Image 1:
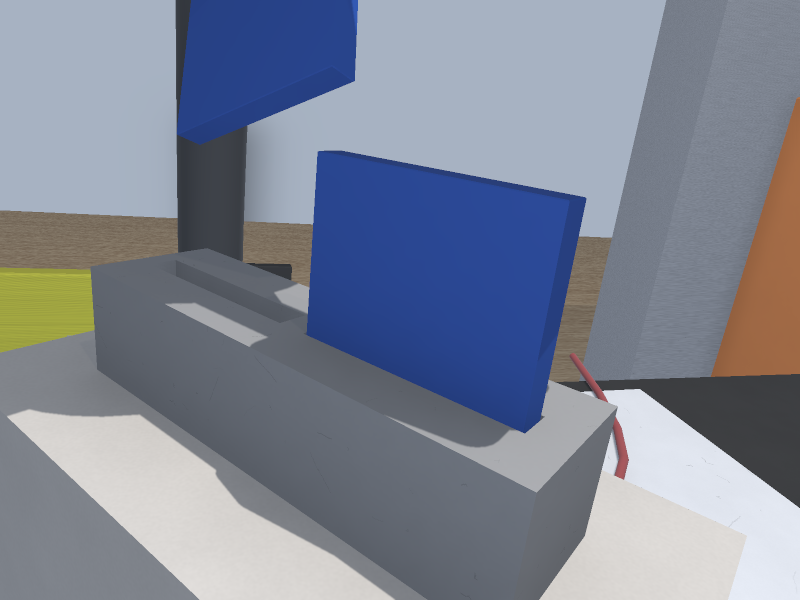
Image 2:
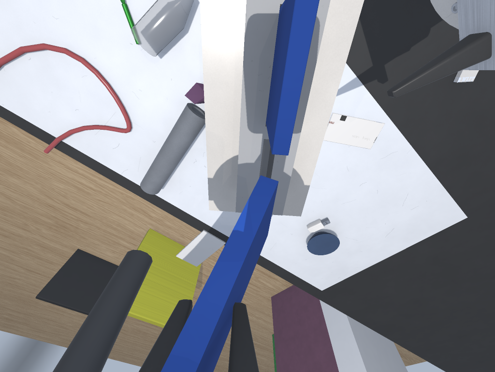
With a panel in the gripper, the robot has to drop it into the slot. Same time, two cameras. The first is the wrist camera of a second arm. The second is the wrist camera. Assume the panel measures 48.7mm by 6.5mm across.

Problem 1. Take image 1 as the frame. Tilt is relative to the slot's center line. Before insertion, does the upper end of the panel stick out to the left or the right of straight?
right
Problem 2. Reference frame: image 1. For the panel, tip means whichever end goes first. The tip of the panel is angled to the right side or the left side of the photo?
It is angled to the left side.
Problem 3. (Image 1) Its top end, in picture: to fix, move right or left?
left
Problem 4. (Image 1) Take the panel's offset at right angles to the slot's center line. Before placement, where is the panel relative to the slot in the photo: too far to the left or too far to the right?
It's too far to the right.
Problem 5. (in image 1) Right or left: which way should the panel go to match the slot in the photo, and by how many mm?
Left, 7.1 mm
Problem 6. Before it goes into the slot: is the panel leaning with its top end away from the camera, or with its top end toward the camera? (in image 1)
away
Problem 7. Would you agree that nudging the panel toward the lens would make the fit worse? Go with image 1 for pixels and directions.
Yes
